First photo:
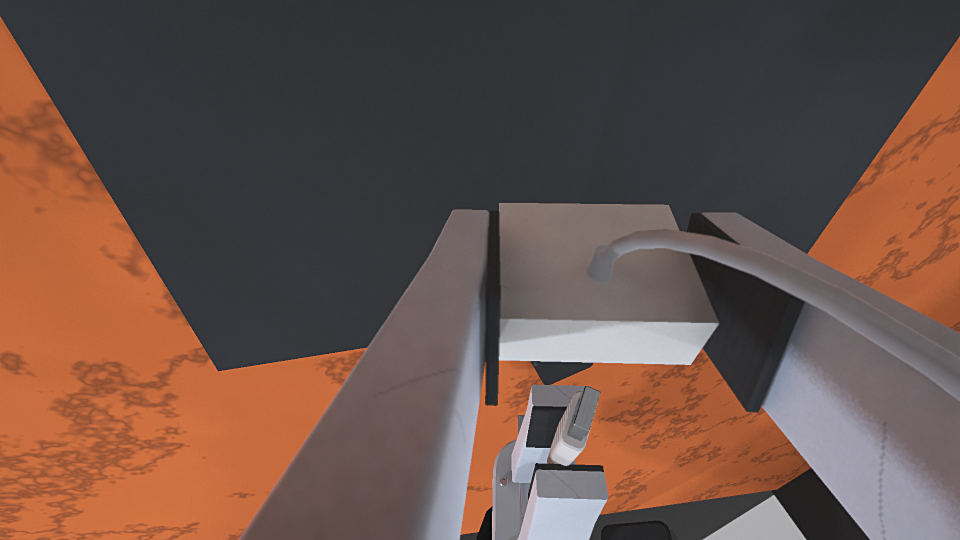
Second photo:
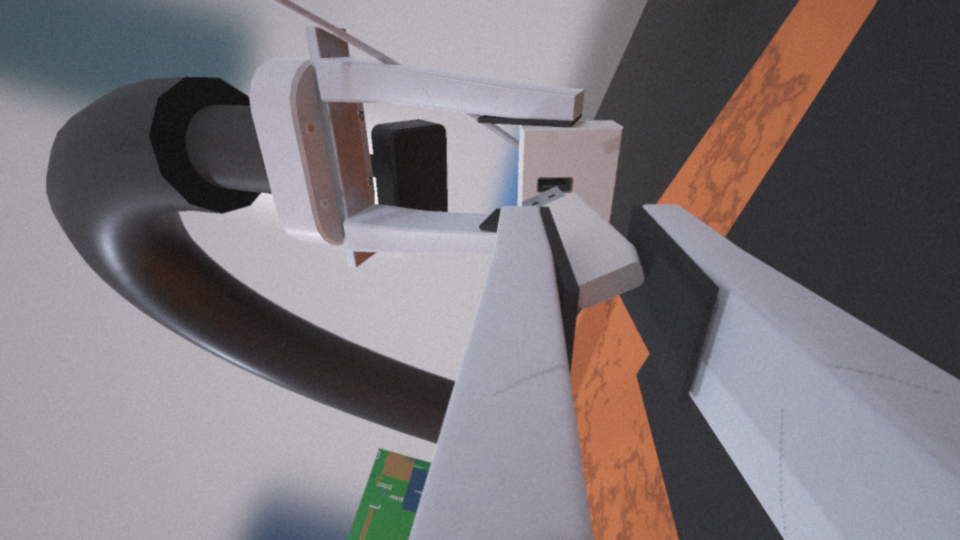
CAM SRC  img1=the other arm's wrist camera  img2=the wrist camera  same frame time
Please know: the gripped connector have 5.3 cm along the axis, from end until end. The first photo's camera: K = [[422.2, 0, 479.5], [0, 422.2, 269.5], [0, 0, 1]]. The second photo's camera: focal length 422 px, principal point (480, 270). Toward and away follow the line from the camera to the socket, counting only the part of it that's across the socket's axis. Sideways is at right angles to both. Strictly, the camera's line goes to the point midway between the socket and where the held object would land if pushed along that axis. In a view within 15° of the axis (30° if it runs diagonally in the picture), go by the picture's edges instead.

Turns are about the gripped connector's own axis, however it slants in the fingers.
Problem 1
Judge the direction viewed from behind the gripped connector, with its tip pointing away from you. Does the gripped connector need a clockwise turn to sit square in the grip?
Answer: yes
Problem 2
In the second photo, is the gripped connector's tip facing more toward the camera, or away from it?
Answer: away
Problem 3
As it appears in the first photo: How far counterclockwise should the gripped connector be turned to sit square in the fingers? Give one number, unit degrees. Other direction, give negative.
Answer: 22
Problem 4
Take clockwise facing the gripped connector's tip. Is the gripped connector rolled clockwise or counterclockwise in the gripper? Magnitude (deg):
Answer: clockwise, 22°
